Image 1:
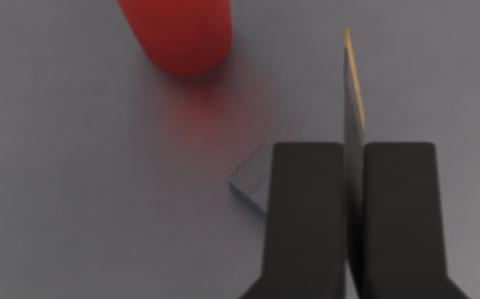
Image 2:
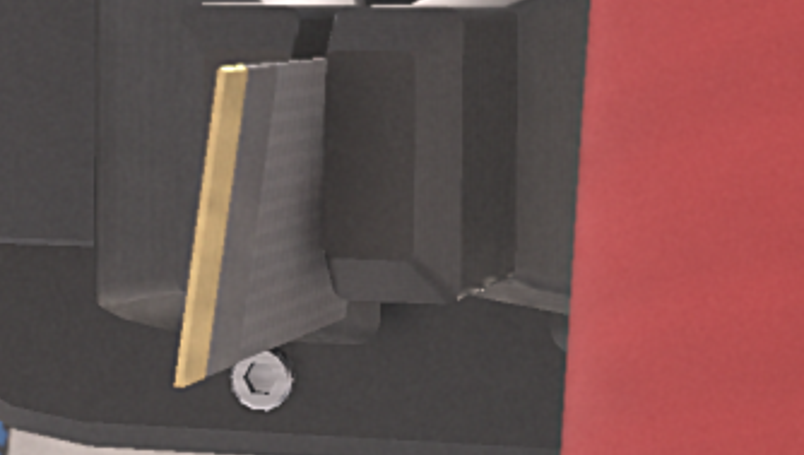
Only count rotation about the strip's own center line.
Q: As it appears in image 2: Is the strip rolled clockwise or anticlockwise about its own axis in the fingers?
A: Clockwise
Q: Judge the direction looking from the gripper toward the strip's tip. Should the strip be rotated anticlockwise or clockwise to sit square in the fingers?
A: Clockwise
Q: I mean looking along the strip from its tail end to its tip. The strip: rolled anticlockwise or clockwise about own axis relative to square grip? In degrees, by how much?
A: Anticlockwise, 8°
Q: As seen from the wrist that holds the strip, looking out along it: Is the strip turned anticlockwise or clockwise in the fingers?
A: Anticlockwise
